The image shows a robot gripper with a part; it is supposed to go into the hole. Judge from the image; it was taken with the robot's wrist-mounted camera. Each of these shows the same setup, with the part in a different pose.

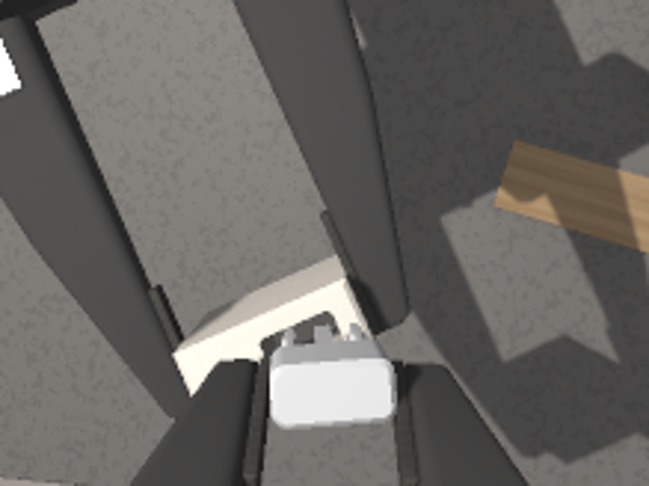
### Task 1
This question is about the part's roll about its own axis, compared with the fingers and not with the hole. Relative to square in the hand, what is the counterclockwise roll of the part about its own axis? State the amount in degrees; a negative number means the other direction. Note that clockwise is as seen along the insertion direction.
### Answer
+5.0

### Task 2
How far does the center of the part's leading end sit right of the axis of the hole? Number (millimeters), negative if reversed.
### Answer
+5.0

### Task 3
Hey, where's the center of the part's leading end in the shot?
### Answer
(322, 343)

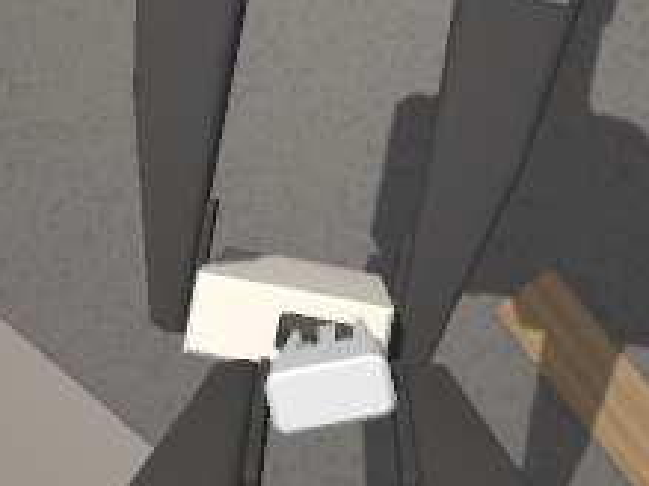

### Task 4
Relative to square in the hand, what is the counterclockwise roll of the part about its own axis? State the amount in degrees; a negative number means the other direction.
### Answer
+12.4

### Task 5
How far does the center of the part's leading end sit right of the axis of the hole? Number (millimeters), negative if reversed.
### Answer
+2.8

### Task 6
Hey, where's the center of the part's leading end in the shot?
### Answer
(330, 341)

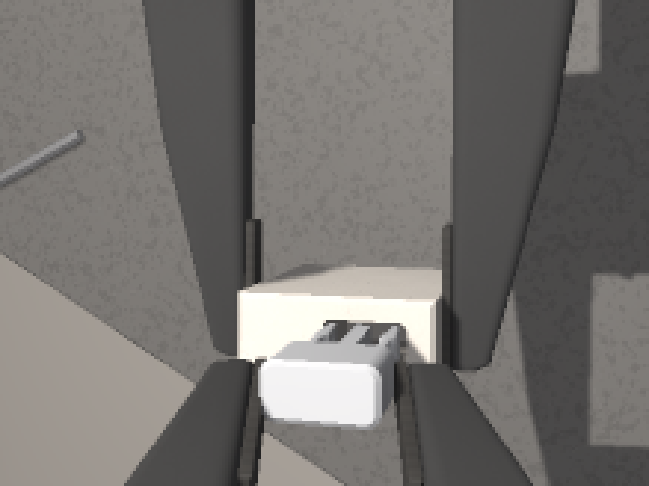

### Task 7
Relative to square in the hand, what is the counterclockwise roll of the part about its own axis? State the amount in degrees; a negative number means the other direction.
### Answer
0.0

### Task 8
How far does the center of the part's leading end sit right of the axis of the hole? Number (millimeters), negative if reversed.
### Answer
0.0

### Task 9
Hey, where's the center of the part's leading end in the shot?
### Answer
(363, 342)
